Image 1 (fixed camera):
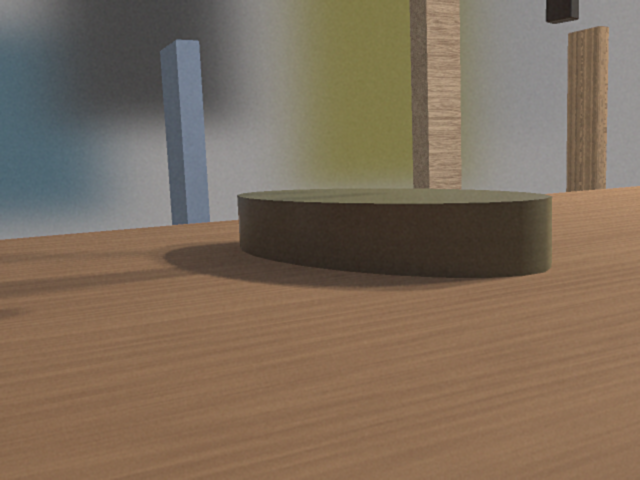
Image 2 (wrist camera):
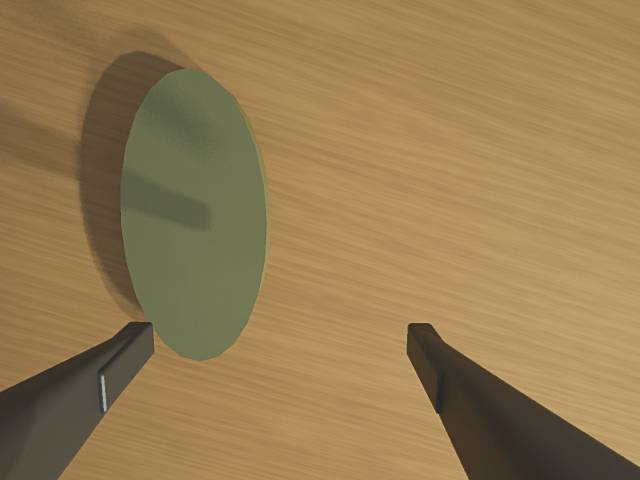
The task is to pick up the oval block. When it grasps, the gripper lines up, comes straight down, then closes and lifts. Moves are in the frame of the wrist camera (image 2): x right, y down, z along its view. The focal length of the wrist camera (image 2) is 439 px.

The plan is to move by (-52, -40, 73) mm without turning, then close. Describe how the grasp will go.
It's held firmly, and lifts cleanly.

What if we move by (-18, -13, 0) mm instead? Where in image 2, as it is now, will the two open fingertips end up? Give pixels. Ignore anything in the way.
(103, 302) and (356, 304)

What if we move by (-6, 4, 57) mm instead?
(184, 320) and (371, 321)

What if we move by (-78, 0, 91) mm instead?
(77, 302) and (240, 303)

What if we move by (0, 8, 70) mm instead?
(204, 322) and (380, 323)

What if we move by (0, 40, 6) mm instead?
(159, 442) and (403, 442)

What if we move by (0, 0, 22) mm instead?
(174, 326) and (396, 327)

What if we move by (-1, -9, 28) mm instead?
(177, 301) and (392, 303)
